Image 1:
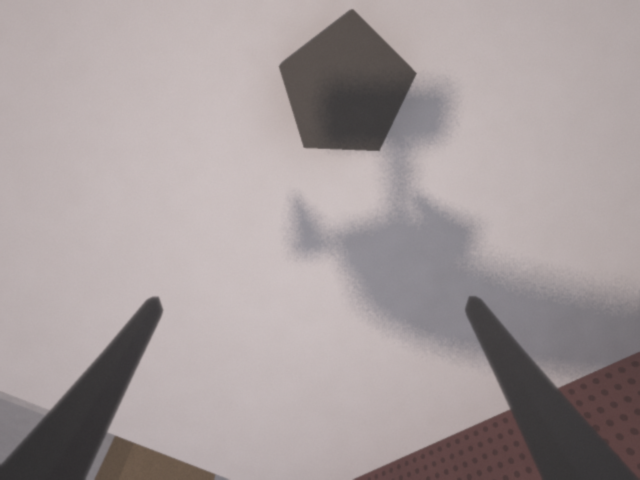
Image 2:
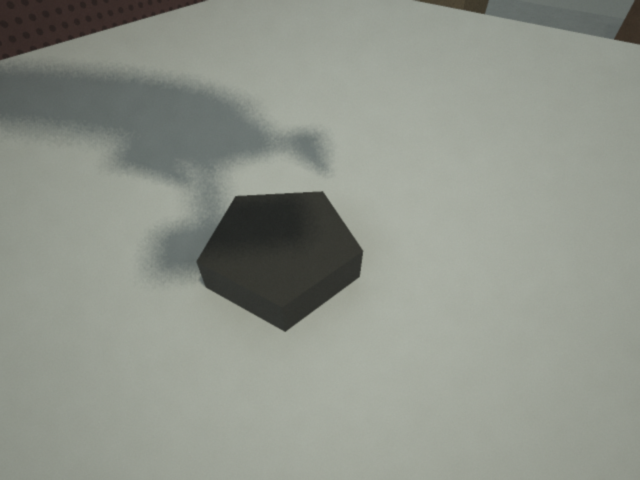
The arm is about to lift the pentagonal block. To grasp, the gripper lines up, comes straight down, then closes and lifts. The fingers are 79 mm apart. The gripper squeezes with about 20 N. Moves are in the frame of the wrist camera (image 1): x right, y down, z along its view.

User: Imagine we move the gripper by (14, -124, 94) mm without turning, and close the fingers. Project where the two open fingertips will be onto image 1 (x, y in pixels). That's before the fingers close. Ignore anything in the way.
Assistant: (270, 36) and (419, 37)

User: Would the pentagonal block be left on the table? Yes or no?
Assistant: Yes
